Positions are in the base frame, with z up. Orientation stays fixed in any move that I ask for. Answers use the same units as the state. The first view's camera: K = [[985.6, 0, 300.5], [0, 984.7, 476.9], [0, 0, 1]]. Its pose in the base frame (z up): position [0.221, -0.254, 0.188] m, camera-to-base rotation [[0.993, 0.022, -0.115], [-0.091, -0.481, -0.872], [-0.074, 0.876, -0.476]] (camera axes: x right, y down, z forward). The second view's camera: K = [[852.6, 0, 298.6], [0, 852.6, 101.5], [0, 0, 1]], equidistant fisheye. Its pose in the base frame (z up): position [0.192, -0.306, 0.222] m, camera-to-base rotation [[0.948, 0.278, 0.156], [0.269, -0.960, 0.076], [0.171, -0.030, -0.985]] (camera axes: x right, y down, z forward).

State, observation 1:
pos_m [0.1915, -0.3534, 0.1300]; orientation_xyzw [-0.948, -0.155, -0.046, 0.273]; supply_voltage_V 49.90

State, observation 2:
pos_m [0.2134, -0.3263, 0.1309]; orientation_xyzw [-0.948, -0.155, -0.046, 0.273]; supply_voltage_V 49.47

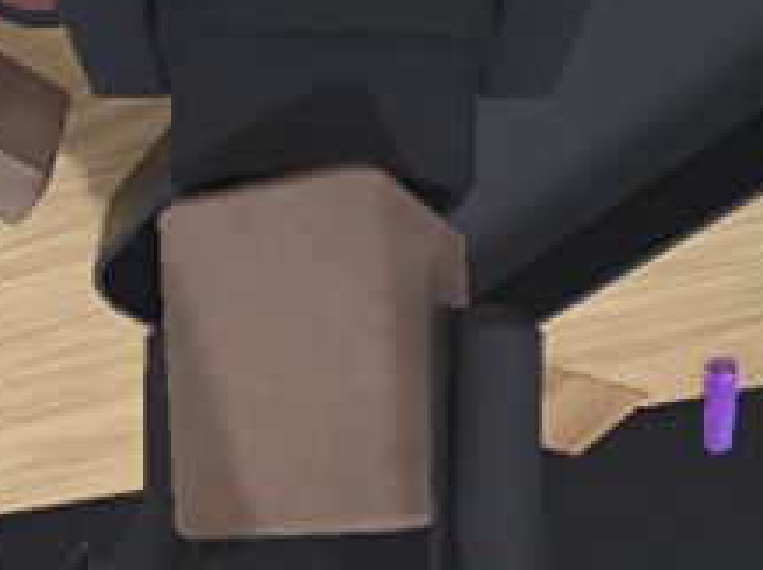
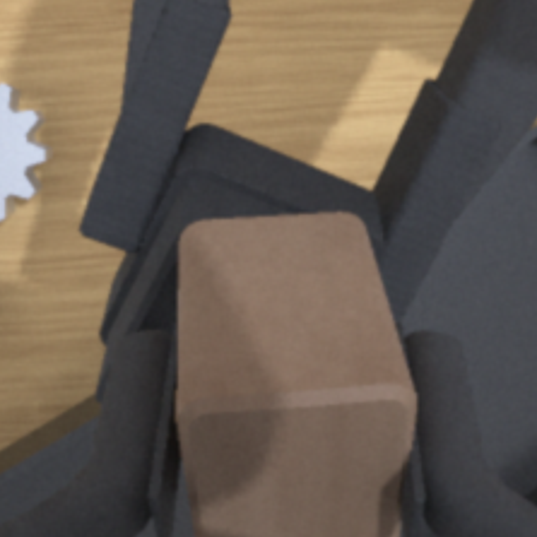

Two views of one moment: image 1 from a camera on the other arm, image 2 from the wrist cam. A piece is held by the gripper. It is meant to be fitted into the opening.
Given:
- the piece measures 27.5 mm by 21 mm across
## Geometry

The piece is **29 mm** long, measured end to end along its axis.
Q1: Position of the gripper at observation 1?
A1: [0.1915, -0.3534, 0.1300]
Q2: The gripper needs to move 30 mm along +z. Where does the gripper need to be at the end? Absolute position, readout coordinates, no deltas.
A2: [0.2134, -0.3263, 0.1609]
